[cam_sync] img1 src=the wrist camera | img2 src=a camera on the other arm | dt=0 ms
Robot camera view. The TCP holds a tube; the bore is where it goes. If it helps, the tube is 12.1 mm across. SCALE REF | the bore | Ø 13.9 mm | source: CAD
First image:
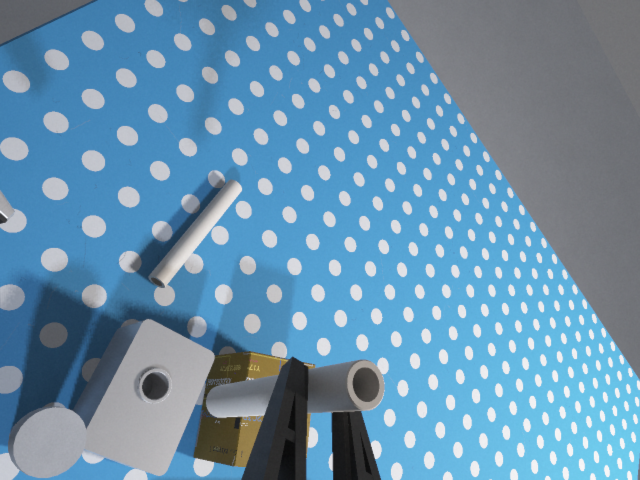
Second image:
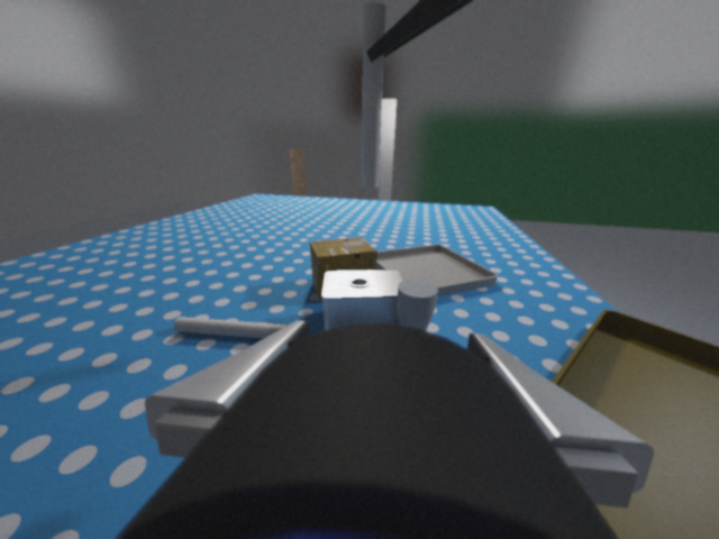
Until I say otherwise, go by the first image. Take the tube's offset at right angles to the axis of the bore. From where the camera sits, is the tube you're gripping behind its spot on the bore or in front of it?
In front

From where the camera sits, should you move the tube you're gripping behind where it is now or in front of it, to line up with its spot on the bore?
Behind

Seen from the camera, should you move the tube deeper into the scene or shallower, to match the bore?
Deeper

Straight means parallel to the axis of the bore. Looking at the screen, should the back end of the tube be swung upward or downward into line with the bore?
downward

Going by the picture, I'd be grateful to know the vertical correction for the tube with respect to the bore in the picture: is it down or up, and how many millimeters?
Up, 7 mm

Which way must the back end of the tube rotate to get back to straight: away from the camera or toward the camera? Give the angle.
Away from the camera, 6°

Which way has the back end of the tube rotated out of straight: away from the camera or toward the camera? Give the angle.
Toward the camera, 6°

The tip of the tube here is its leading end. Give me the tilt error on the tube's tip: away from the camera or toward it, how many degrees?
Away from the camera, 6°
